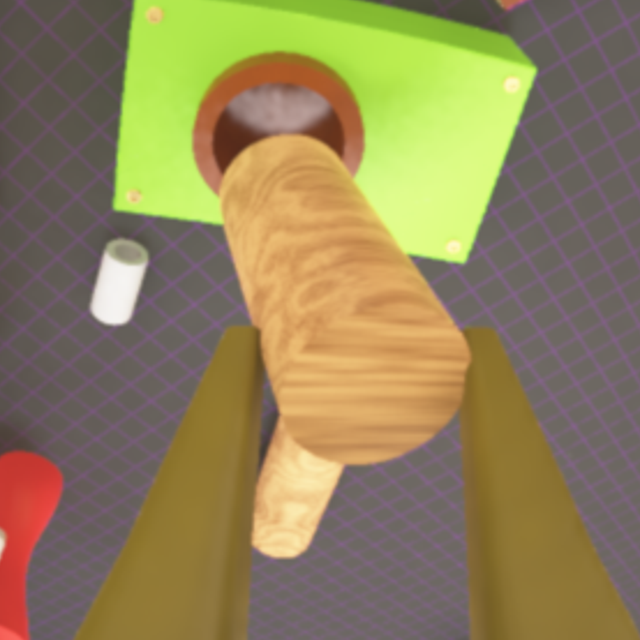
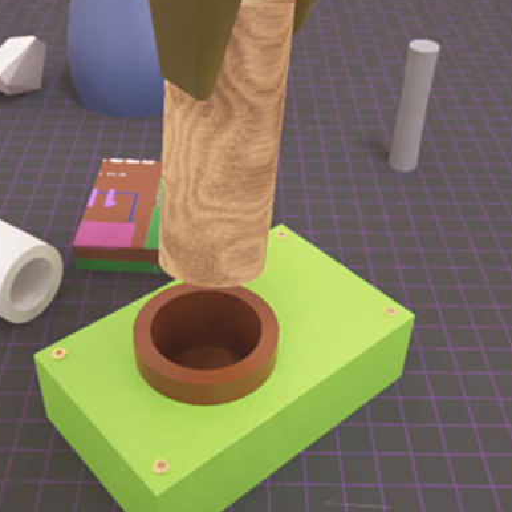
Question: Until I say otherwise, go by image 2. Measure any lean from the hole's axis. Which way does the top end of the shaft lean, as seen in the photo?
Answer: Right
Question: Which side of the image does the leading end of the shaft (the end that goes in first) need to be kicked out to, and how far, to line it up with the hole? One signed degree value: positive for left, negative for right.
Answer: -4.0°
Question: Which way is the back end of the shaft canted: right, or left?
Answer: It's canted right.
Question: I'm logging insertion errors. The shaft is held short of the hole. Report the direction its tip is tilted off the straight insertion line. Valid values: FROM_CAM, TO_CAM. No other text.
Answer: TO_CAM
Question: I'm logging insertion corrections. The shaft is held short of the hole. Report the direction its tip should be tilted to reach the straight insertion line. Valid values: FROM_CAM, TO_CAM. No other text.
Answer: FROM_CAM
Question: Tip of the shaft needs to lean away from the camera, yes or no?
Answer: Yes
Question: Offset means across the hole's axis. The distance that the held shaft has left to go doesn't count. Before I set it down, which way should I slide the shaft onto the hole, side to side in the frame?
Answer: Left
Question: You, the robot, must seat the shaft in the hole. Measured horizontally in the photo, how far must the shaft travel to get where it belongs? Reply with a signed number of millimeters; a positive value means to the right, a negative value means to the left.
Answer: -2 mm
